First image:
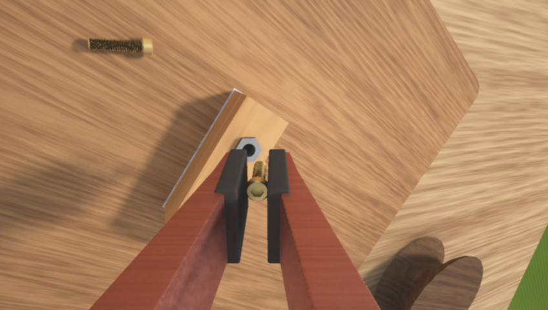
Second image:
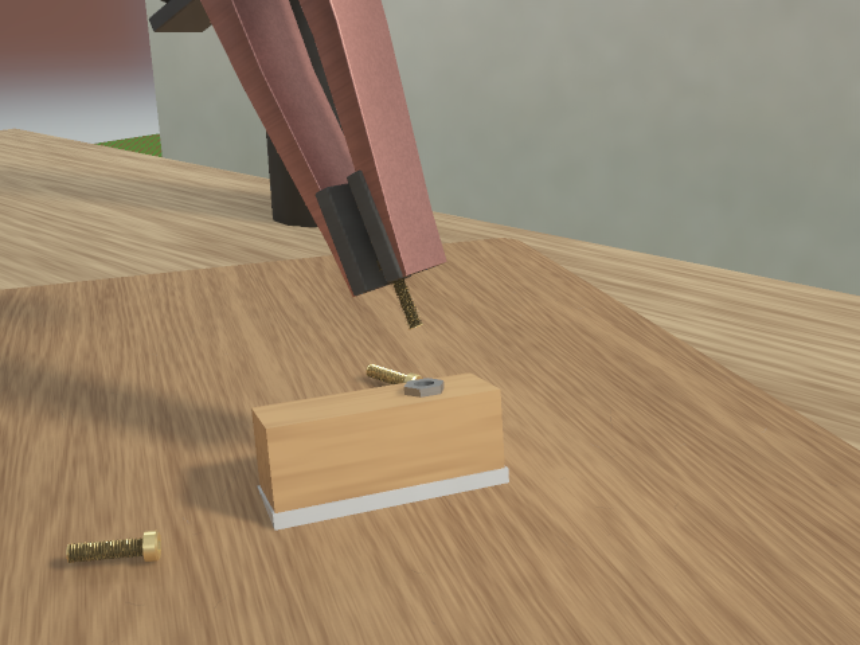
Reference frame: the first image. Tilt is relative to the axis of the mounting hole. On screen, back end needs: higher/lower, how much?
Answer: Higher, 3°
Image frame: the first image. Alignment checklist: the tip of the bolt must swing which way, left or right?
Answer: left
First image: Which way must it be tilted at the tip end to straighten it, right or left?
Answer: left
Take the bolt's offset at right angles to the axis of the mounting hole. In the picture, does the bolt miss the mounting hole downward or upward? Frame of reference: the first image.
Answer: It misses downward in the picture.
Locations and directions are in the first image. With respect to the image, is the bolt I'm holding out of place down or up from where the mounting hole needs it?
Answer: down
